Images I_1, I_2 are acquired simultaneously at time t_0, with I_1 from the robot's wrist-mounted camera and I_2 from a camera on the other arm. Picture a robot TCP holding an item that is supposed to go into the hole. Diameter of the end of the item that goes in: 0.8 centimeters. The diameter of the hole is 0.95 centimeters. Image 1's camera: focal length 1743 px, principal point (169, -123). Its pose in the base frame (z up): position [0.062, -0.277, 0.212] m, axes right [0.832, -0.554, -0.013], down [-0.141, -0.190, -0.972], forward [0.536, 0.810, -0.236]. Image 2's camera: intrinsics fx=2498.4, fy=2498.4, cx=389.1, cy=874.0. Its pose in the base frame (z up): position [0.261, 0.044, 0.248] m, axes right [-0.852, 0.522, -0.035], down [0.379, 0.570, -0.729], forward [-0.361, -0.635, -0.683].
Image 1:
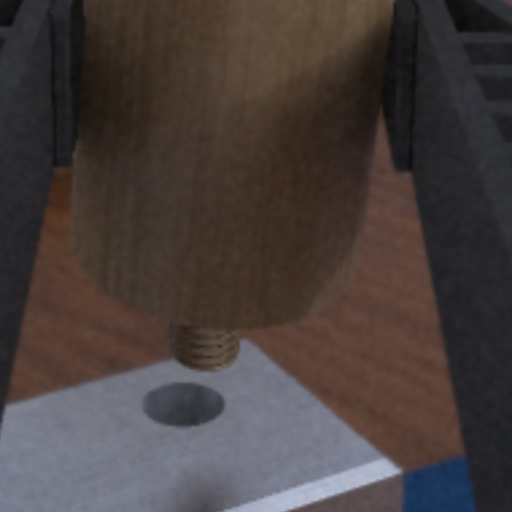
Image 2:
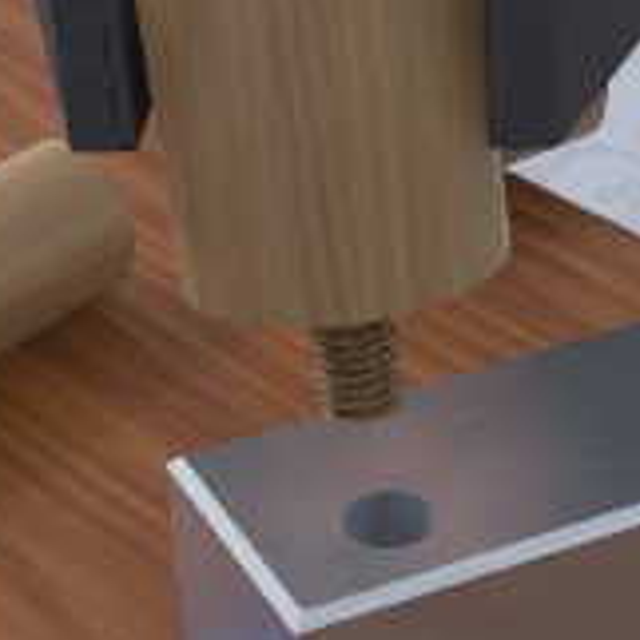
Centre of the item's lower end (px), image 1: (203, 350)
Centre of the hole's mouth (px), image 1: (182, 404)
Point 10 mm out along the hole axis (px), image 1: (182, 323)
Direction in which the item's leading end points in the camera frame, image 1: [-0.08, 0.92, 0.39]
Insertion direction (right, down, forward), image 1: [0.01, 0.97, 0.24]
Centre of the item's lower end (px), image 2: (364, 409)
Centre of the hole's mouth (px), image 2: (389, 519)
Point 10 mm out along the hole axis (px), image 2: (385, 431)
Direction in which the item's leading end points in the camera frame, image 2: [0.12, 0.83, 0.55]
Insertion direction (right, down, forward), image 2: [0.03, 0.73, 0.68]
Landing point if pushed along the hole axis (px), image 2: (368, 490)
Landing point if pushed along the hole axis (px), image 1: (203, 427)

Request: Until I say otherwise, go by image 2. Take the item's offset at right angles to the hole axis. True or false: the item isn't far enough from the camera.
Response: False

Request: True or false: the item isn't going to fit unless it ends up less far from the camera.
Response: True

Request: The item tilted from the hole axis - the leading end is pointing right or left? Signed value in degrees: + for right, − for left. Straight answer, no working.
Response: 4

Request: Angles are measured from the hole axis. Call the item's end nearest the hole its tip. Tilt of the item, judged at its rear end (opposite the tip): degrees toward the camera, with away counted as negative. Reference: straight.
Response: -10°

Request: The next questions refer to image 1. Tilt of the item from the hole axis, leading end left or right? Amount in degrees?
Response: 5° left

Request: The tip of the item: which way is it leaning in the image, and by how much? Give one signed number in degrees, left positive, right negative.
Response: 5°
